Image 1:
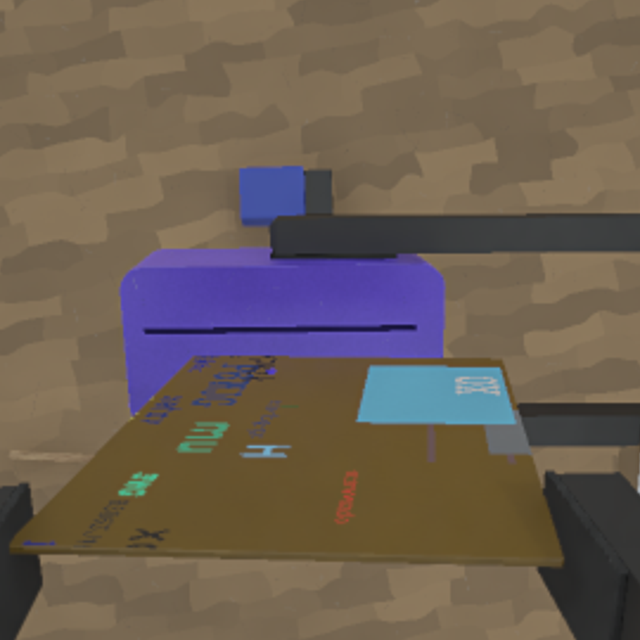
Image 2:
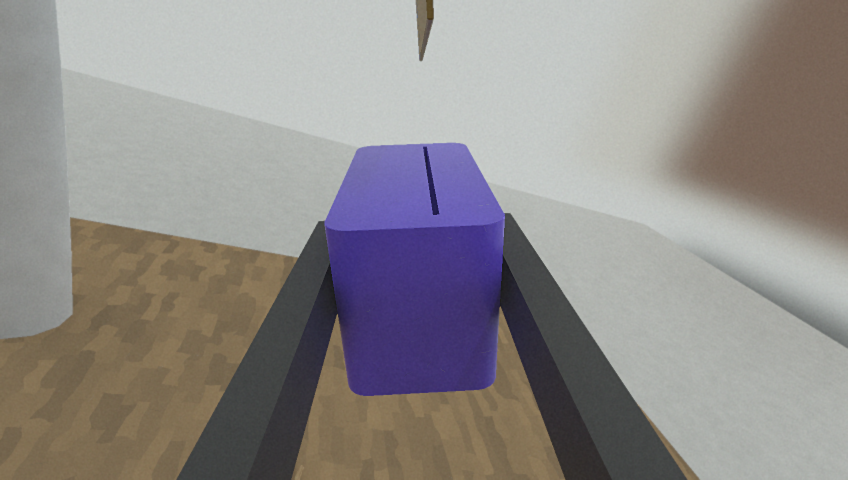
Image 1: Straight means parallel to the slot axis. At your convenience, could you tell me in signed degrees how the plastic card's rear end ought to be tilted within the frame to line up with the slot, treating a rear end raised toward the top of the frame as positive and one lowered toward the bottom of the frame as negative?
+2°

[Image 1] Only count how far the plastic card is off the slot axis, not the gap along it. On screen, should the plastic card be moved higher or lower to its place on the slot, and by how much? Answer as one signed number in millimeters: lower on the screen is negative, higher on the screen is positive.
+1 mm

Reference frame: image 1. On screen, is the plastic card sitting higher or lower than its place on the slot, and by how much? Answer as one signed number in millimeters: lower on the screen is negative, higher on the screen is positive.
-1 mm

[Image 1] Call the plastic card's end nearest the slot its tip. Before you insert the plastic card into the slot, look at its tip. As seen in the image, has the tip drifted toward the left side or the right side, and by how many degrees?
The right side, 8 degrees

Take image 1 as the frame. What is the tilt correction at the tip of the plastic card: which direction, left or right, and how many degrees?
Left, 8°

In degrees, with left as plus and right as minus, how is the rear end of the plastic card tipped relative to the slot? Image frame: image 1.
+8°

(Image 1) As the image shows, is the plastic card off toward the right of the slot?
Yes

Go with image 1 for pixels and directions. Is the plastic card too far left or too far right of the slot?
right

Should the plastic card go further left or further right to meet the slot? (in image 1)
left
